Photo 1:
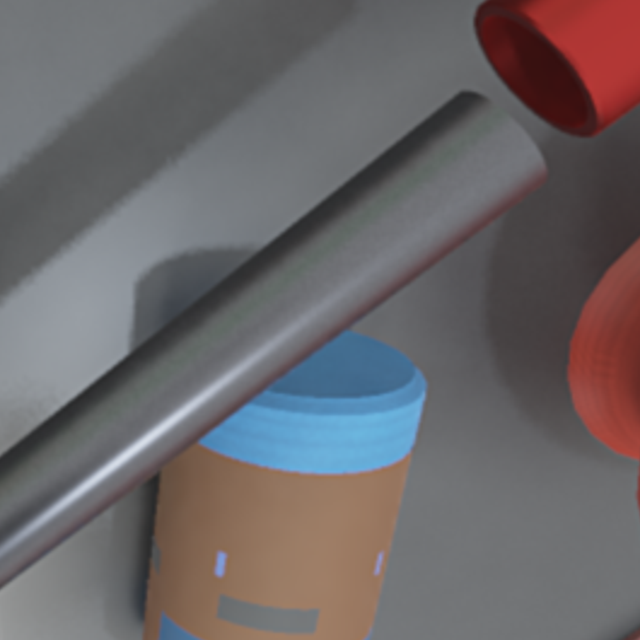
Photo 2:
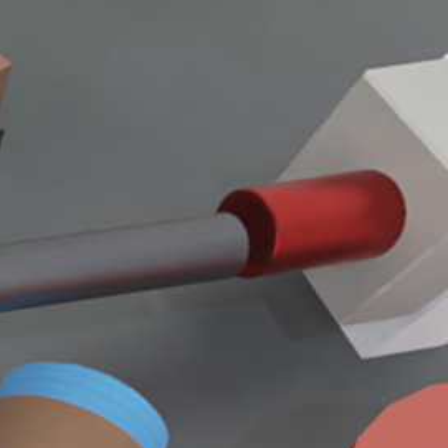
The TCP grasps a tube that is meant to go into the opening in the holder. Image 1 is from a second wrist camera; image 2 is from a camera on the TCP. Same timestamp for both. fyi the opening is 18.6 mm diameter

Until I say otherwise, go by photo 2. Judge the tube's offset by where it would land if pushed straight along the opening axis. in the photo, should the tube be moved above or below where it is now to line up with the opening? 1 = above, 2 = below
1
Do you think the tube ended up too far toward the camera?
Yes
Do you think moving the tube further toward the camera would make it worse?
Yes
